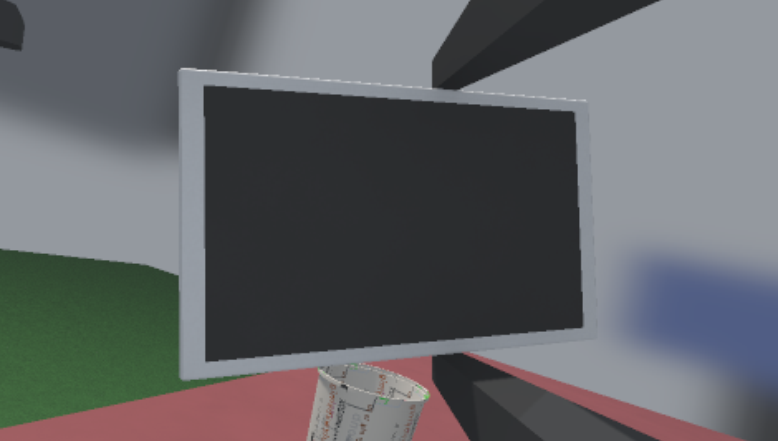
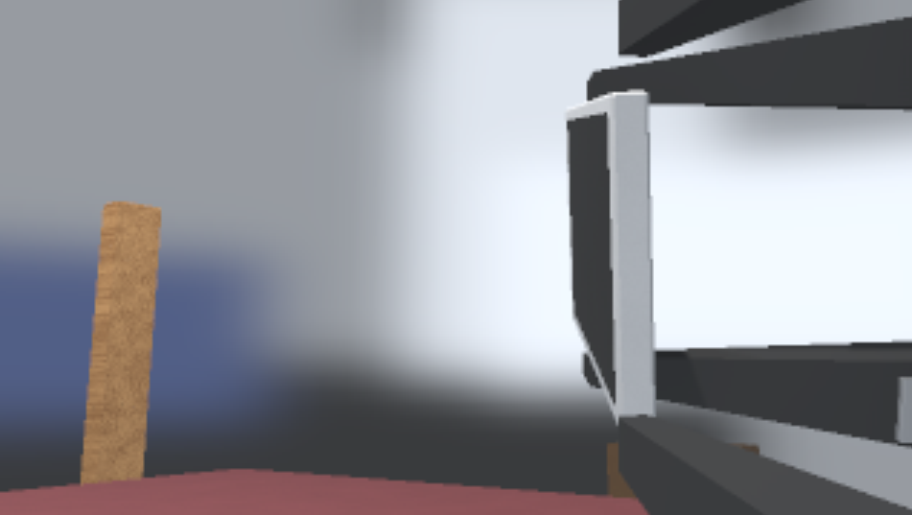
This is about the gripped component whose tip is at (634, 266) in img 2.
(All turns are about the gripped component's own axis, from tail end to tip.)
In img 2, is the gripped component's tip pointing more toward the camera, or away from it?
toward
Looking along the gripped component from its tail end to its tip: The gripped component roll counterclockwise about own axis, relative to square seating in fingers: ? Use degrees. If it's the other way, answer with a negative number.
-3
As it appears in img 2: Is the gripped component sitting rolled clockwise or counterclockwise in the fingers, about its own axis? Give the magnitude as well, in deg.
counterclockwise, 3°
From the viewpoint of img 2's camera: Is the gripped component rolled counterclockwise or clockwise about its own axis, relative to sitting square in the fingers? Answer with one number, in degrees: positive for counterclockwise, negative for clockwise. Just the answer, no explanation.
3
